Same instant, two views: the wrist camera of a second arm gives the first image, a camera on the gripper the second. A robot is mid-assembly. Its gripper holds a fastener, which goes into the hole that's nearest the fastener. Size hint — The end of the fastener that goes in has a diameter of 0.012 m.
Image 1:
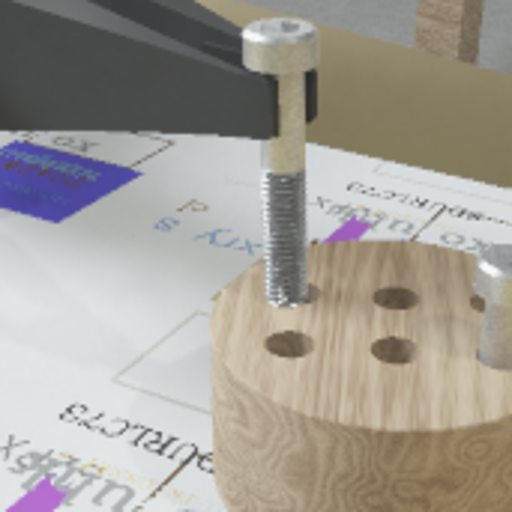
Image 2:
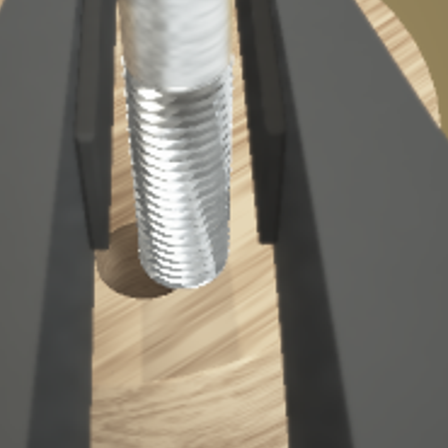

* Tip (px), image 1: (286, 298)
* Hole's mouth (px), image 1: (298, 292)
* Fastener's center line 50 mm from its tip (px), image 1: (282, 127)
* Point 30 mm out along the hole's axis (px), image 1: (300, 195)
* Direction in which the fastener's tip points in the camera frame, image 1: [-0.01, 0.86, 0.50]
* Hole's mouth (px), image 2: (146, 258)
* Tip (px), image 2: (184, 255)
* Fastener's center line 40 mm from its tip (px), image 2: (177, 50)
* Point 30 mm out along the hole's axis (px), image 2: (129, 109)
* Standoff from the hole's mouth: 0.4 mm
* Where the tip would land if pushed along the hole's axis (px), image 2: (184, 256)
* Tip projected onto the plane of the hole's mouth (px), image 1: (286, 299)

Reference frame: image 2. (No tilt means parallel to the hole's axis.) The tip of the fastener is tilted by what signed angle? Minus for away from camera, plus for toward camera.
-2°

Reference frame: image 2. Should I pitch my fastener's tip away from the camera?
No.

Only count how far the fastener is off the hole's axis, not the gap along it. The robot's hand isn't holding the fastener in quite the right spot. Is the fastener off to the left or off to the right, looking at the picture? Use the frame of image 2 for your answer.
It's off to the right.

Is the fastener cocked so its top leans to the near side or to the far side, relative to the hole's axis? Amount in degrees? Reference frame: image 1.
0 deg

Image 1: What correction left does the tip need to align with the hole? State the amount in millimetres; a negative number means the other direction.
-3.1

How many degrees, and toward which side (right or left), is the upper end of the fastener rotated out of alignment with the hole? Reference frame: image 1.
2° to the left

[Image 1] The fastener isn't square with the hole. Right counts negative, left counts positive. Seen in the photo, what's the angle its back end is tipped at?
2°
